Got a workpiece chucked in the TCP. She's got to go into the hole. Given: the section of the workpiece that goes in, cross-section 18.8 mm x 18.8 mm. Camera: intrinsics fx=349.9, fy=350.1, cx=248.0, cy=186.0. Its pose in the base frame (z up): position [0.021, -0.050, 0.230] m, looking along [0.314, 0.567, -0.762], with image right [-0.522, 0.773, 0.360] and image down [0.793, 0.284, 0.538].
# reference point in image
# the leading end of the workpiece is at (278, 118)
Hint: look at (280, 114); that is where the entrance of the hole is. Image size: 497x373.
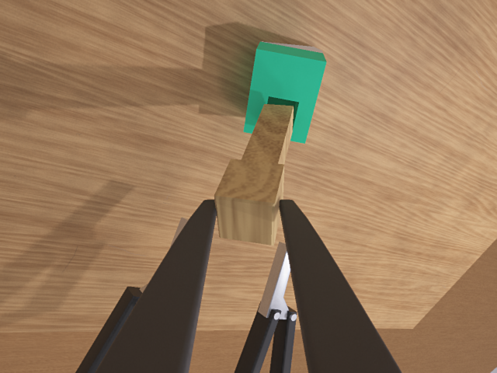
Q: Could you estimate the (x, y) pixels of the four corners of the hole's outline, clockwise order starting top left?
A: (268, 96), (299, 102), (292, 130), (263, 125)

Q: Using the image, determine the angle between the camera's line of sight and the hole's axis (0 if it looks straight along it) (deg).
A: 19.1 degrees

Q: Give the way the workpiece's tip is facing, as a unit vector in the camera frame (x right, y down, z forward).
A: [0.22, -0.62, 0.75]

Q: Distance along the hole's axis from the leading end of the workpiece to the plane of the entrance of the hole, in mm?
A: 5 mm

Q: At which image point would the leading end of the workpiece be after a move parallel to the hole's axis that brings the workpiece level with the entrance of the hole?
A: (278, 115)

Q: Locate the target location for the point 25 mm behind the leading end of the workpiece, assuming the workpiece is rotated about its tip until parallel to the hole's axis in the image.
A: (277, 132)

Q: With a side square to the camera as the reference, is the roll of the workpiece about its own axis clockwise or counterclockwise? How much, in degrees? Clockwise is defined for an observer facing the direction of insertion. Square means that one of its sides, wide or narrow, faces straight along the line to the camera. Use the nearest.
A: counterclockwise, 14.8 degrees

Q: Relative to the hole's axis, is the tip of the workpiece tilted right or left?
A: right

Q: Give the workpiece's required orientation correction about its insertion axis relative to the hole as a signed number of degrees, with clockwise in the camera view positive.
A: 9.3°

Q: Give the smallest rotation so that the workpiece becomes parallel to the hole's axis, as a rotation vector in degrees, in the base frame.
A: [-1, -10, -4]

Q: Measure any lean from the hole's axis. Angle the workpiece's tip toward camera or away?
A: away

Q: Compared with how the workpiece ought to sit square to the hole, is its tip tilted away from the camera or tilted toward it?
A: Toward it

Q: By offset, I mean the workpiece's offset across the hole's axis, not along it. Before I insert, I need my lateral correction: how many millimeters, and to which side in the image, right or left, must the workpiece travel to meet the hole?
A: 1 mm, right

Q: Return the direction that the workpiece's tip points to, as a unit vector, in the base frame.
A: [-0.37, 0.42, -0.83]

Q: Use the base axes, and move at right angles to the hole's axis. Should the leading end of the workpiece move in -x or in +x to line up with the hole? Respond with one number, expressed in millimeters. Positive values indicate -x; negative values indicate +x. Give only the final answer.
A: 2
